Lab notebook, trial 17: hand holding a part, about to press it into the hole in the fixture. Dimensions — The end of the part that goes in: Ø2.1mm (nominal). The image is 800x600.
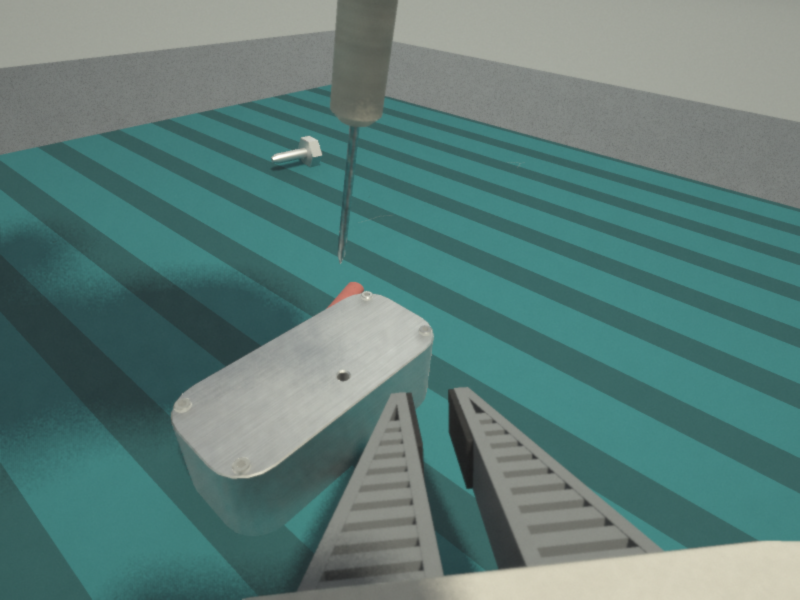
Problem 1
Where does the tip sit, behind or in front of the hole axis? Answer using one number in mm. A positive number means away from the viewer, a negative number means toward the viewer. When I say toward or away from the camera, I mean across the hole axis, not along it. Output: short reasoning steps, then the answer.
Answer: Tip at (340, 263), hole at (343, 375)
Gap along the axis ≈ 39.7 mm
Pushed straight in, it lands at (343, 373)
Its miss has a component of 1.7 px away from the viewer
Scale that way ≈ 2.39 px/mm
Offset = 1.7 / 2.39 = 0.7 mm
So: +0.7

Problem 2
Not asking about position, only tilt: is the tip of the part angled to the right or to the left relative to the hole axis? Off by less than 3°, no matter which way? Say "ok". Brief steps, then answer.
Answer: Tip at (340, 263)
50 mm back along its center line: (362, 50)
If it were straight, that would be at (334, 43)
The difference has a component of 27.2 px to the right
At about 5.29 px/mm, that's 27.2 / 5.29 = 5.1 mm
Its top leans asin(5.1 / 50) = 6° that way, so its tip points to the left
So: left

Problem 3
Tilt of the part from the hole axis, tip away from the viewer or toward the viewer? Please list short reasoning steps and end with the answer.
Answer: If it were straight, the part would be seen about 57° from end-on
It's seen about 54° from end-on
Its top leans 57 - 54 = 3° toward the viewer, so its tip points away from the viewer
So: away

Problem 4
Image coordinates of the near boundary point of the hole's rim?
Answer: (343, 380)

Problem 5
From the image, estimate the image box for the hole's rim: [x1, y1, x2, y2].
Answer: [337, 371, 349, 380]

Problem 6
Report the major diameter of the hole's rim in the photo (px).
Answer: 13

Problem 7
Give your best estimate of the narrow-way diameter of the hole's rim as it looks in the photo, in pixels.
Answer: 9

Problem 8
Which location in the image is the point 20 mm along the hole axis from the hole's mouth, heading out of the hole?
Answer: (342, 324)

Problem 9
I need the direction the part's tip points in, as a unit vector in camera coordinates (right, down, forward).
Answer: [-0.16, 0.75, 0.64]

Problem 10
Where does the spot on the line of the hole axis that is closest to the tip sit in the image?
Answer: (340, 264)
